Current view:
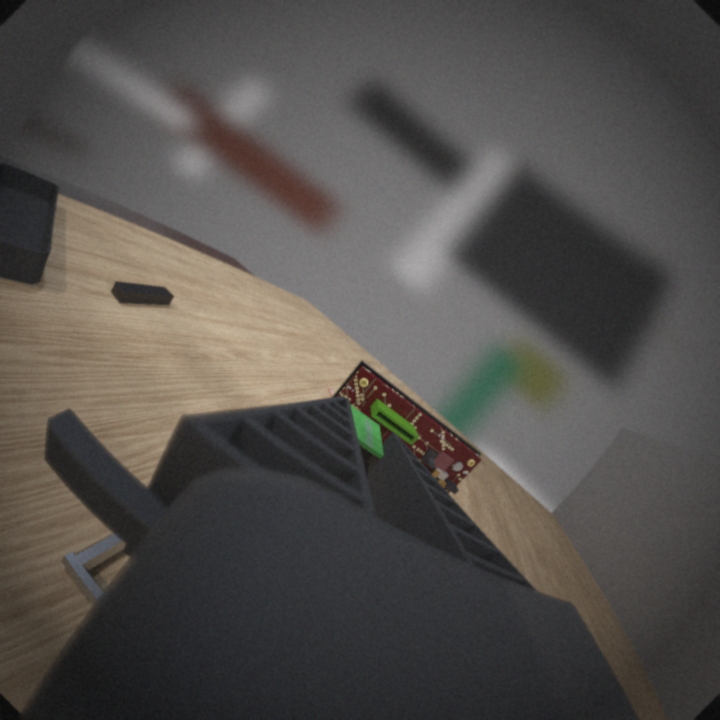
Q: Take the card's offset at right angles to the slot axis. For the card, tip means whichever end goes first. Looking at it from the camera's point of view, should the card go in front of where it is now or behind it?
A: behind
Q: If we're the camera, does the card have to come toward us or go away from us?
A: away from us
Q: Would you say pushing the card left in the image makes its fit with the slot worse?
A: Yes
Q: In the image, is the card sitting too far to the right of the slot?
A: No
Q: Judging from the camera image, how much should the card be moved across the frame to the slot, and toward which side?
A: 17 mm toward the right
